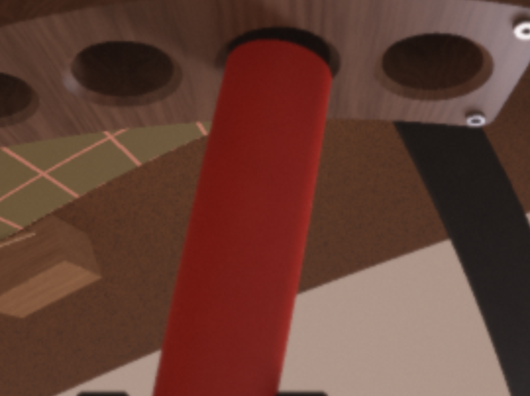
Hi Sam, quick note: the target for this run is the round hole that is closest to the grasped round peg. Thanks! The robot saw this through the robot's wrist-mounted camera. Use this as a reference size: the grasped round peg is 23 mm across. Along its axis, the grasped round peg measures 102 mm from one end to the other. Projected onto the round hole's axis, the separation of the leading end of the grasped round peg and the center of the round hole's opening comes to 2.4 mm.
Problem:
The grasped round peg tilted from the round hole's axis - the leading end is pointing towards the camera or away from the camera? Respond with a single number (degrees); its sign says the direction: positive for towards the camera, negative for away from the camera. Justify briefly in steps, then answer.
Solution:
If it were straight, the grasped round peg would be seen about 54° from end-on
It's seen about 53° from end-on
Its rear end leans 54 - 53 = 1° towards the camera, so its leading end points away from the camera
=> -1
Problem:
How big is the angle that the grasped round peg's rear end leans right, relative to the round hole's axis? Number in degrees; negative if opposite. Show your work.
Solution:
Leading end at (278, 72)
50 mm back along its center line: (237, 279)
If it were straight, that would be at (288, 285)
The difference has a component of 50.1 px left
At about 5.23 px/mm, that's 50.1 / 5.23 = 9.6 mm
Its rear end leans asin(9.6 / 50) = 11° that way, so its leading end points right
=> -11
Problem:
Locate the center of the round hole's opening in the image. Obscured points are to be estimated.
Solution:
(278, 64)
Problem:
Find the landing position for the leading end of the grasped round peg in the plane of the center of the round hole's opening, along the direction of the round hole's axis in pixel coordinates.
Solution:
(278, 64)
